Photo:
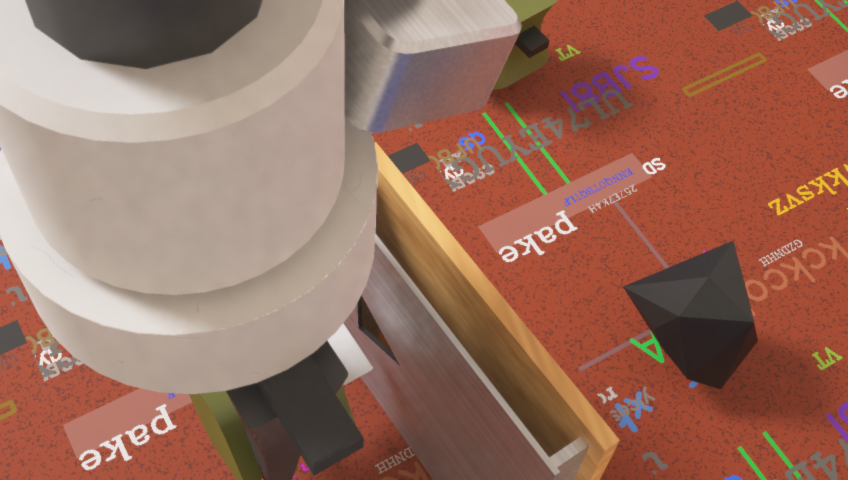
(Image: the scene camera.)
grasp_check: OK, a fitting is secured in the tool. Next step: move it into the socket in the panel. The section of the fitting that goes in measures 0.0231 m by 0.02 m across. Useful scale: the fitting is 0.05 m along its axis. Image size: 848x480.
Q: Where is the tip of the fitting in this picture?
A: (354, 349)
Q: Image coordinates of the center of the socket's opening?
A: (371, 326)
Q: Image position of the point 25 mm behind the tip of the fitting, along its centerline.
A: (284, 387)
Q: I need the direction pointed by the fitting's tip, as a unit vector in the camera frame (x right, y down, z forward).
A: [0.84, -0.43, 0.33]
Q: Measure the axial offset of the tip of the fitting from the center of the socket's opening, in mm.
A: 7.4
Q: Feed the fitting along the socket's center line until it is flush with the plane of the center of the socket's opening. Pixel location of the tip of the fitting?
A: (374, 337)
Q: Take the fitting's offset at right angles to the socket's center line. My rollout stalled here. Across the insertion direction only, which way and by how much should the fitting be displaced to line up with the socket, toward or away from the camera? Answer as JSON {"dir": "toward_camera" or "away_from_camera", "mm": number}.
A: {"dir": "toward_camera", "mm": 4.2}
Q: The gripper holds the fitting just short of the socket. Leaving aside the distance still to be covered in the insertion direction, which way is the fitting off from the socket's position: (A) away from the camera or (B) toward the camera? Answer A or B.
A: A
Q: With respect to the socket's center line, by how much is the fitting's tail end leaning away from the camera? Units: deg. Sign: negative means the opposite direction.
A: -1.1
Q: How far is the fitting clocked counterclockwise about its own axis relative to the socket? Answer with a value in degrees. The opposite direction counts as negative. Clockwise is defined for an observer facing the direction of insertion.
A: +29.7
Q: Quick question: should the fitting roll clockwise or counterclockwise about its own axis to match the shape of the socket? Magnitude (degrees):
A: 29.7° clockwise
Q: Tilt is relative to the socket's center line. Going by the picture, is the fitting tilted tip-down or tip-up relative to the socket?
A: tip-down
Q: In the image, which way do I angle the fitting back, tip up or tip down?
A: Tip up
